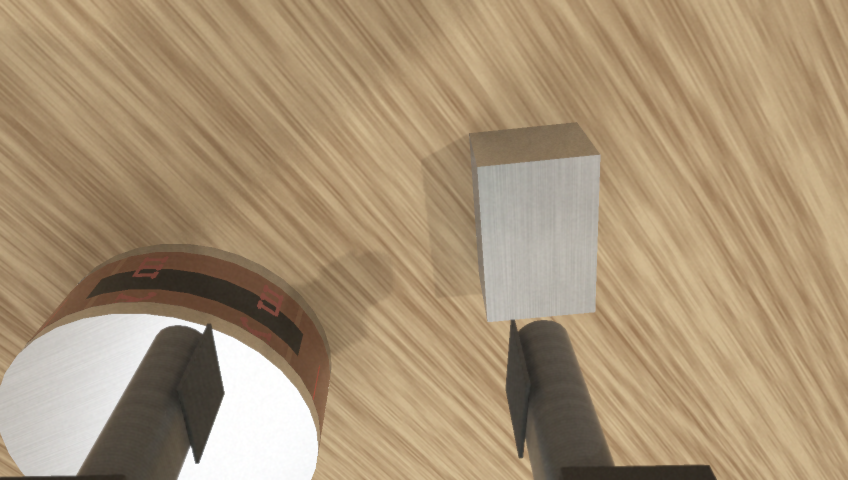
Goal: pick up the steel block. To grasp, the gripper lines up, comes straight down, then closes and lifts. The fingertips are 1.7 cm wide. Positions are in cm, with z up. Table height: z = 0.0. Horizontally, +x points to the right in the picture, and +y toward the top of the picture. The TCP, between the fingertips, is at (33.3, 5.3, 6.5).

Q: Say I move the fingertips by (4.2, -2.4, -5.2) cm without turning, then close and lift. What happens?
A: It's held firmly, and lifts cleanly.
